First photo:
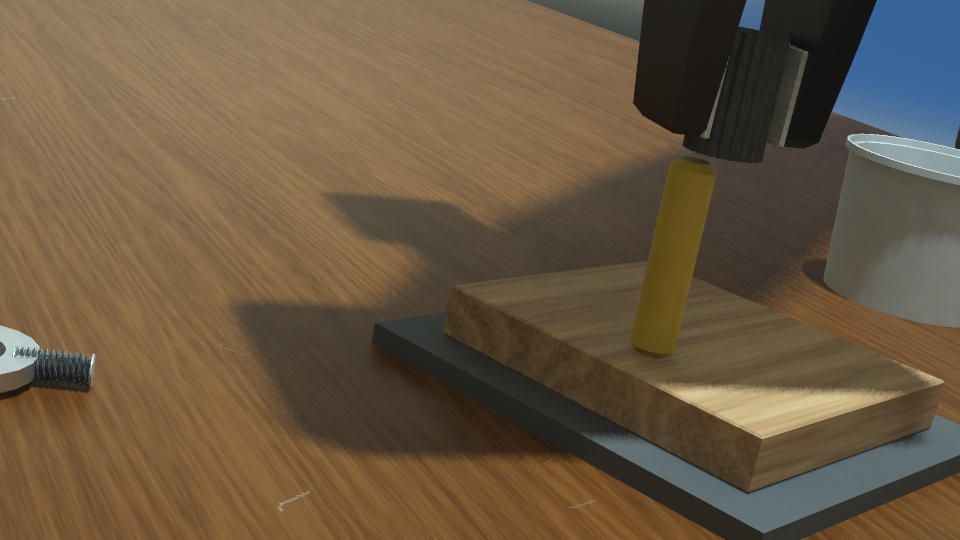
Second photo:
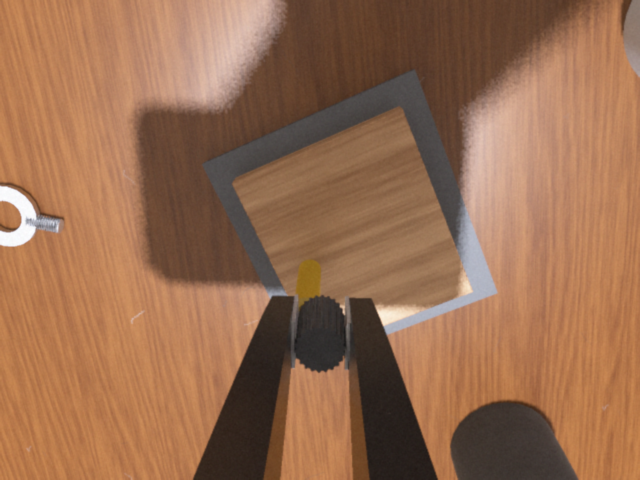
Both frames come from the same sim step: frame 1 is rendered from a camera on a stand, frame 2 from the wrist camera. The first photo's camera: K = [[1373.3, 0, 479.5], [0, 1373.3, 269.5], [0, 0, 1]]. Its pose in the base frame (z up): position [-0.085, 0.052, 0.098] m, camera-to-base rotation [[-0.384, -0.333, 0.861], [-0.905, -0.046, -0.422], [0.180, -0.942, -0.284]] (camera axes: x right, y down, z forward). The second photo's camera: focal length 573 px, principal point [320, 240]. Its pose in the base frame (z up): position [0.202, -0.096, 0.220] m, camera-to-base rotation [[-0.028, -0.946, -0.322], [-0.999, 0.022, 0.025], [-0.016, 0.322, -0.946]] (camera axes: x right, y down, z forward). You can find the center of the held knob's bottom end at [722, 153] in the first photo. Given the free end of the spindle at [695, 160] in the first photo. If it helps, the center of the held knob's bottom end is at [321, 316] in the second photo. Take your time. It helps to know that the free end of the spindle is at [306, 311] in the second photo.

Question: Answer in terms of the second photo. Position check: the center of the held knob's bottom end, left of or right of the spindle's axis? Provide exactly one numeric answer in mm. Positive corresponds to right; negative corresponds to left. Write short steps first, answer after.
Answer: Leading end at [321, 316], spindle at [306, 311]
Gap along the axis ≈ 2.0 mm
Pushed straight on, it lands at [321, 313]
Its miss has a component of 15.3 px right
Scale that way ≈ 3.11 px/mm
Offset = 15.3 / 3.11 = 4.9 mm
So: 4.9
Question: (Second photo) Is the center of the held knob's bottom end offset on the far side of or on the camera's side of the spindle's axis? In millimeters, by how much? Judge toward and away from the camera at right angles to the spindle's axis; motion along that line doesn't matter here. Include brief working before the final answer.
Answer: The second photo: leading end at [321, 316], spindle at [306, 311]
The first photo: leading end at [722, 153], spindle at [695, 160]
Let g be the gap along the axis, d the offset away from the second photo's camera, and s the offset to the right in the second photo
s ≈ 4.9 mm
In the second photo it looks 1.0 mm out along the axis: 0.44 g + 0.9 d - 0.03 s = 1.0
In the first photo it looks 2.3 mm out along the axis: 0.98 g - 0.16 d + 0.09 s = 2.3
Solving: g = 1.9 mm, d = 0.3 mm
So: Far side, 0.3 mm
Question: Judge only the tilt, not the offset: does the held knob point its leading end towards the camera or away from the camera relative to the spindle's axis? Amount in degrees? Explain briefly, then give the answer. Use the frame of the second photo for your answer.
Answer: Leading end at [321, 316]
20 mm back along its center line: [320, 346]
If it were straight, that would be at [320, 347]
The difference has a component of 1.3 px towards the camera
At about 3.1 px/mm, that's 1.3 / 3.1 = 0.4 mm
Its tail end leans asin(0.4 / 20) = 1° that way, so its leading end points away from the camera
So: Away, 1°
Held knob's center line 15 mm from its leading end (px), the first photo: [740, 71]
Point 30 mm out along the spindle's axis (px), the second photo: [301, 360]
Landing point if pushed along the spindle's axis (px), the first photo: [719, 163]
